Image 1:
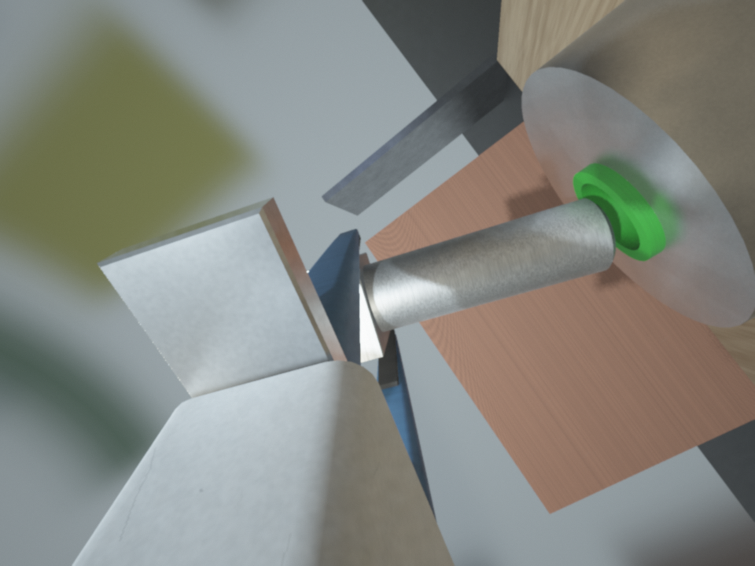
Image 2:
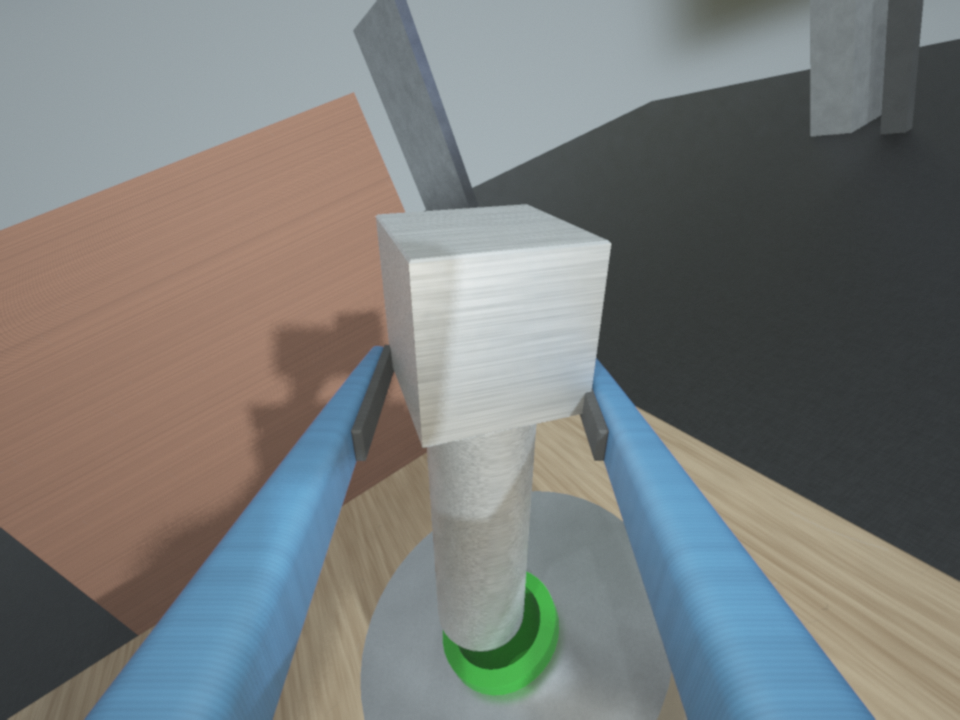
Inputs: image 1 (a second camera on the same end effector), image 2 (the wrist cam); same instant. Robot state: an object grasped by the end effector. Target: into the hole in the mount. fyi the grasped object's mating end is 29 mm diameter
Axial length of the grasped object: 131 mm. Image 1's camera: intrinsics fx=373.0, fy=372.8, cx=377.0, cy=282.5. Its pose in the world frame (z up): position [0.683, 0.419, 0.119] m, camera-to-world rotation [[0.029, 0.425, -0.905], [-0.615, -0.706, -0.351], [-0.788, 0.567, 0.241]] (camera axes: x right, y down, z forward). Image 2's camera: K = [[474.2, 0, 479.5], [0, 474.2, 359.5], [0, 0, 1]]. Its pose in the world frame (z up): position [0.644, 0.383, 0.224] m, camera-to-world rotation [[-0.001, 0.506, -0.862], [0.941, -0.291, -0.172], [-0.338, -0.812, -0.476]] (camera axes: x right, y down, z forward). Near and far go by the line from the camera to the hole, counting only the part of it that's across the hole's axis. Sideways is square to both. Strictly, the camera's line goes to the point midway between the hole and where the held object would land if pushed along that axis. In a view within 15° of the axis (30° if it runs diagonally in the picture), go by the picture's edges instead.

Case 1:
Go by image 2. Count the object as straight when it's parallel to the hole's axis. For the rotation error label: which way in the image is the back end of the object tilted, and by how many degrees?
Right, 18.2°
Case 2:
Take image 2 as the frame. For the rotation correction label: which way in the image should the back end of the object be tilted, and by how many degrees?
Left, 18.2°
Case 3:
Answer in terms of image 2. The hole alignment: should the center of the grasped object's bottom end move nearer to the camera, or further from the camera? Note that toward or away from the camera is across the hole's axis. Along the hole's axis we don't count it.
Nearer
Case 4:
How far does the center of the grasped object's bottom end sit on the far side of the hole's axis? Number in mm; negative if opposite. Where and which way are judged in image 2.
2.8
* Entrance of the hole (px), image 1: (608, 217)
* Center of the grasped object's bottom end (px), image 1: (597, 233)
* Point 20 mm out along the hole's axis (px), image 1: (560, 248)
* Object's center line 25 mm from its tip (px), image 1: (532, 252)
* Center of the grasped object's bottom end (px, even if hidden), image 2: (480, 611)
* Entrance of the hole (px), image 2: (497, 621)
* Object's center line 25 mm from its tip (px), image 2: (480, 562)
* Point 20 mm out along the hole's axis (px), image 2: (477, 587)
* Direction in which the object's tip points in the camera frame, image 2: [0.00, 0.88, 0.48]
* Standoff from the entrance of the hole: 5.9 mm
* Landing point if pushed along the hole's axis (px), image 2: (486, 620)
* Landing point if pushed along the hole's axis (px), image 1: (611, 224)
